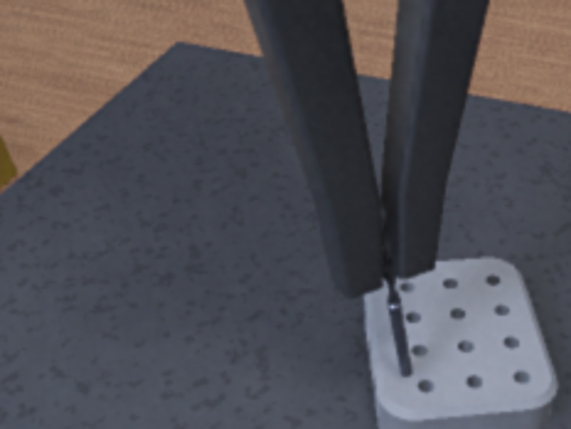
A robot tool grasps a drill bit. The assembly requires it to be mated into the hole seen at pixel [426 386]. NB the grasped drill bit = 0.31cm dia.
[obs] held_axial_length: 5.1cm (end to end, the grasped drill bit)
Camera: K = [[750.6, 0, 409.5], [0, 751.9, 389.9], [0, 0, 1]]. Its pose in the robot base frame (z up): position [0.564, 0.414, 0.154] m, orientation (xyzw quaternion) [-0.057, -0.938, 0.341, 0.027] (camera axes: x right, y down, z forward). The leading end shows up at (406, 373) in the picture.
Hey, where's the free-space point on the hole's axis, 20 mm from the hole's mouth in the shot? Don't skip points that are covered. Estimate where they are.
(428, 328)
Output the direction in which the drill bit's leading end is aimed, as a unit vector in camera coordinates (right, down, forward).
[0.12, 0.67, 0.73]
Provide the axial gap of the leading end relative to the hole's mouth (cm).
0.16 cm
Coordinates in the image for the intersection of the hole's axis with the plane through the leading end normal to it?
(426, 381)
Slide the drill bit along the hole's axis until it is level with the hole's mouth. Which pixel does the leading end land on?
(406, 377)
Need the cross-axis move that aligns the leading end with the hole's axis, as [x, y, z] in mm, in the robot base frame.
[-4.4, 3.2, 0.0]
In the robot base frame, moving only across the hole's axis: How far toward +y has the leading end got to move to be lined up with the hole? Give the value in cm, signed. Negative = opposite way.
+0.32
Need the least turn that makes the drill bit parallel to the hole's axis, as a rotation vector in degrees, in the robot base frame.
[-4, -7, 0]
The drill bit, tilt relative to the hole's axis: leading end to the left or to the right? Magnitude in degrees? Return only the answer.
Right, 7.7°
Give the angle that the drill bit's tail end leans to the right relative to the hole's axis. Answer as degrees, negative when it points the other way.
-7.7
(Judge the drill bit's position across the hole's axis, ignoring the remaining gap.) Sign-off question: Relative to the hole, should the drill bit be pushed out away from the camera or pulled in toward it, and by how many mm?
In toward the camera, 2.5 mm
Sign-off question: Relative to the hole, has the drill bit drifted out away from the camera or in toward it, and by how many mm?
Out away from the camera, 2.5 mm
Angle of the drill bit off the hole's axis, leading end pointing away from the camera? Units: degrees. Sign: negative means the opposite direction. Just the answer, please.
-2.4
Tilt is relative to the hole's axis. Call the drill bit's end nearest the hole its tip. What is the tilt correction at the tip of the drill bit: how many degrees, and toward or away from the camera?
2.4° away from the camera
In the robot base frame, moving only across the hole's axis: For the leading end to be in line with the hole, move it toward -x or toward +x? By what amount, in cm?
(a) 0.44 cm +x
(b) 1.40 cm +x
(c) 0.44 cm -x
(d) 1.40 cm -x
c
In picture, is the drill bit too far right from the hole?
No
